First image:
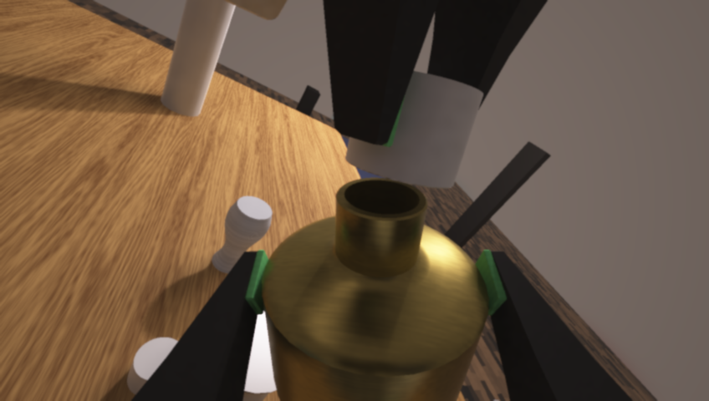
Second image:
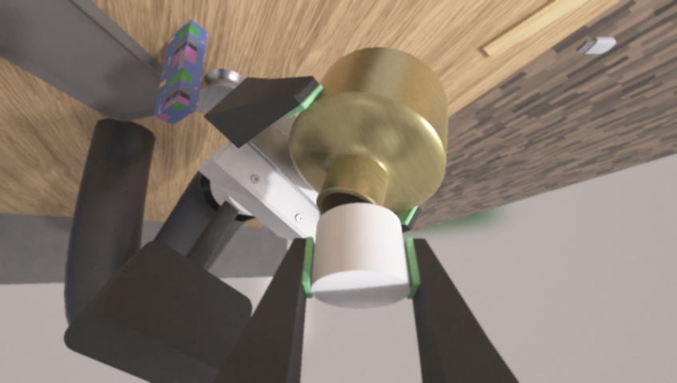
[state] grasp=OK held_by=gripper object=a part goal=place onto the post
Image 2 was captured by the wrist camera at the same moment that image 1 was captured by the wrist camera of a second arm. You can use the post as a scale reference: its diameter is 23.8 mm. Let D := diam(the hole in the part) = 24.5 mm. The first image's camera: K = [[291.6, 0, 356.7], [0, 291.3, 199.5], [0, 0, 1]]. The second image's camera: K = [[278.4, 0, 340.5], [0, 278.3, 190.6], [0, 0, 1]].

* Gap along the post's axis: 0.56 cm
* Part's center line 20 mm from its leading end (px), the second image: (359, 285)
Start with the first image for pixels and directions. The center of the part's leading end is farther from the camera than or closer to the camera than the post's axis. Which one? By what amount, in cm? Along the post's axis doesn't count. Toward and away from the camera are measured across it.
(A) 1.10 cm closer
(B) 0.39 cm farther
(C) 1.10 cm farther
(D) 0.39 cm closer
B
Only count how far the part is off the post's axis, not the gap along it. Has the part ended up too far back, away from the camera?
Yes
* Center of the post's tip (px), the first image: (381, 195)
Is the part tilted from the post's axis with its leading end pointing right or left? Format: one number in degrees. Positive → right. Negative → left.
-8
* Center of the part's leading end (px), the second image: (358, 228)
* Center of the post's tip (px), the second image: (347, 211)
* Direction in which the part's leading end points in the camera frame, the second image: [0.01, -0.76, 0.66]
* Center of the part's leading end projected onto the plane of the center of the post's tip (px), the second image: (361, 215)
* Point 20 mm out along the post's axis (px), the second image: (331, 260)
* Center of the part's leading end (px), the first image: (398, 171)
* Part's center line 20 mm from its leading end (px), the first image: (419, 91)
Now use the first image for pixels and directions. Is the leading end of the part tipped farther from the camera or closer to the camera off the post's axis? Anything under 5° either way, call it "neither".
Closer
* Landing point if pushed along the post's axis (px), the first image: (395, 190)
